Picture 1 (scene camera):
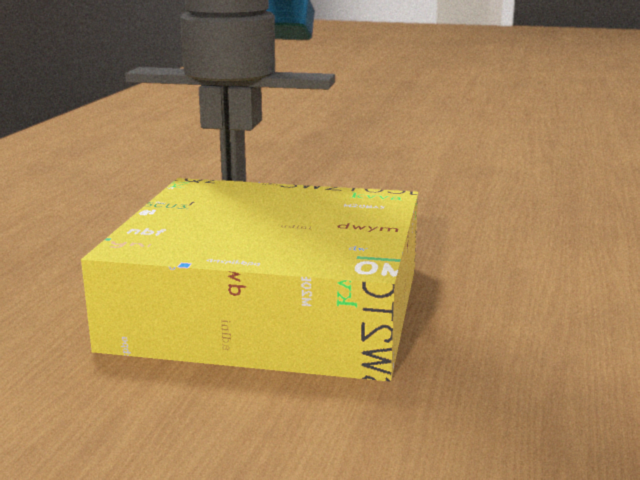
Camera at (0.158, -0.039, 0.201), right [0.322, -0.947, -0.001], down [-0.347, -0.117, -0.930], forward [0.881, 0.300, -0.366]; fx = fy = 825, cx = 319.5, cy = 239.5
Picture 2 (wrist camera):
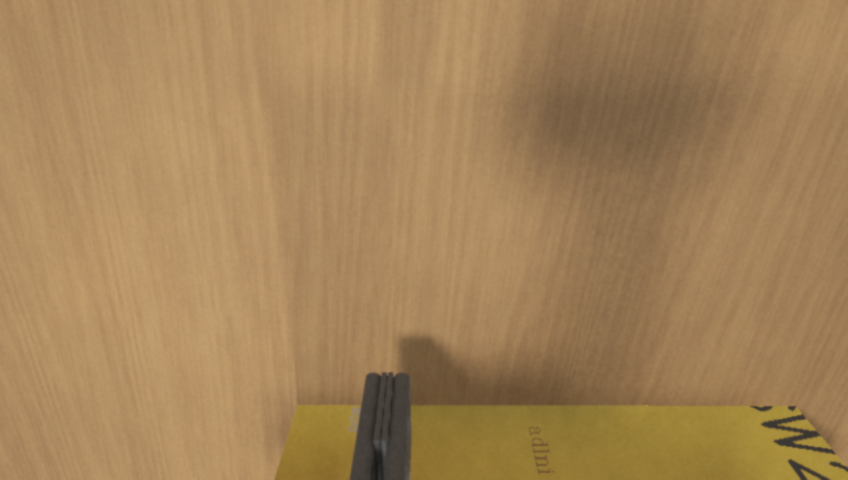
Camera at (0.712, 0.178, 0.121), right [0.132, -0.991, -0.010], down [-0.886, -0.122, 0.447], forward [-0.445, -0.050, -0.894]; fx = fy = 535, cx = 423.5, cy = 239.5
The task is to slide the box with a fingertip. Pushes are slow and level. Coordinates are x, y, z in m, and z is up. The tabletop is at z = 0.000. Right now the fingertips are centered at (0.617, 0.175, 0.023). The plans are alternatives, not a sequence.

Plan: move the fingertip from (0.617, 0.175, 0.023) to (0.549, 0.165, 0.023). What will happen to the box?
It slides, and turns counterclockwise by about 25° (seen from above).

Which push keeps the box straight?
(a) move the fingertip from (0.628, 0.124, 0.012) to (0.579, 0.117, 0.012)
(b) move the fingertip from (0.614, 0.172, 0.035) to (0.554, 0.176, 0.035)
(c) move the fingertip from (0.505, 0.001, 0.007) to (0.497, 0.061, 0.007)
(a)

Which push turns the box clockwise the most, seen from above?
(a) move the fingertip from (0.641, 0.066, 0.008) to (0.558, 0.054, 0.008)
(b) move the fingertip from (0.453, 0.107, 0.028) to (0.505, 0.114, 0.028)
(a)

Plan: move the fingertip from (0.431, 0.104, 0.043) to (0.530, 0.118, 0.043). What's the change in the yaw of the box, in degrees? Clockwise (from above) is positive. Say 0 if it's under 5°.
0

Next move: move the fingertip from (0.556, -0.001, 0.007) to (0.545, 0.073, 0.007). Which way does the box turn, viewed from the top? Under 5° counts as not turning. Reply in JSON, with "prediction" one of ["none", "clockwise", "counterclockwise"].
{"prediction": "none"}

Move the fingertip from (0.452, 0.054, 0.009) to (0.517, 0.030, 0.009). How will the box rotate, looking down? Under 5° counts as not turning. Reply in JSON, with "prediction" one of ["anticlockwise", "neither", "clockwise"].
{"prediction": "anticlockwise"}

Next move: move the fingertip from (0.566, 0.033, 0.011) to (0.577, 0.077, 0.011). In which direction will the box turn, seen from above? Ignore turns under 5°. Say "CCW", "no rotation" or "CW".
CCW

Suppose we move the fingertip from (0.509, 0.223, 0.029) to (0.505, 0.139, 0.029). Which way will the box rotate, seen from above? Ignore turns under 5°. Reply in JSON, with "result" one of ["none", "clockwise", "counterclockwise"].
{"result": "counterclockwise"}
